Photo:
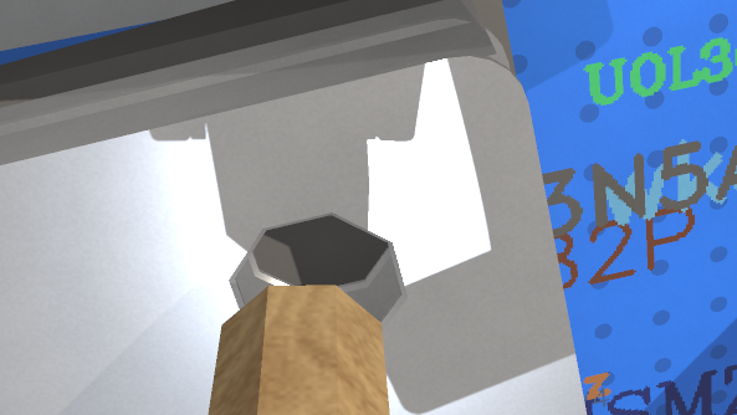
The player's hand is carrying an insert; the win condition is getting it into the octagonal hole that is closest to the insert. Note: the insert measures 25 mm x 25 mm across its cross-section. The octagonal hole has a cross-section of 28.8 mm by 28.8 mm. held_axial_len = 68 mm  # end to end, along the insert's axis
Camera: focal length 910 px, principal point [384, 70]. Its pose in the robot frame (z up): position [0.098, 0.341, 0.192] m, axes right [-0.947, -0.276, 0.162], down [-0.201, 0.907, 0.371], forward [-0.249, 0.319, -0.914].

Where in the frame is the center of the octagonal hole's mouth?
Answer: [319, 289]
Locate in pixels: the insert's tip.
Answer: [301, 350]
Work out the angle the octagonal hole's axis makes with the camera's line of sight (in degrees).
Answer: 36.9°
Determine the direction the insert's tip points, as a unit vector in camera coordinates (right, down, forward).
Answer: [-0.06, -0.40, 0.92]
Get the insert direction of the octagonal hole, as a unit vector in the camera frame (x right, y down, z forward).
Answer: [-0.06, -0.40, 0.92]
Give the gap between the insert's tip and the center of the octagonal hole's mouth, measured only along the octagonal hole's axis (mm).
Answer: 22 mm
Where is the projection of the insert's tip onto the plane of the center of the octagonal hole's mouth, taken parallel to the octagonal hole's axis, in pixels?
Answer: [304, 267]
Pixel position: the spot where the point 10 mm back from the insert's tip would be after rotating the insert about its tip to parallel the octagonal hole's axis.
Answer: [300, 395]
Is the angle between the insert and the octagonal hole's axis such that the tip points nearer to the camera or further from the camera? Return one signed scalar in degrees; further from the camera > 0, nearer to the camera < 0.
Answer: 0.0
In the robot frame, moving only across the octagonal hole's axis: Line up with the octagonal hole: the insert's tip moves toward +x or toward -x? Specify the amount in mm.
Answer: -x, 4 mm
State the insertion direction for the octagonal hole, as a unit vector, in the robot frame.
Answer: [-0.09, -0.05, -0.99]
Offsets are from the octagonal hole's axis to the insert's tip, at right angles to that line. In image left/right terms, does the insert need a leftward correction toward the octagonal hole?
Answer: No
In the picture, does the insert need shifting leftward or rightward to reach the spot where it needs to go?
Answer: It needs shifting rightward.
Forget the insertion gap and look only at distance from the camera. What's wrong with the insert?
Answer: Too close to the camera.
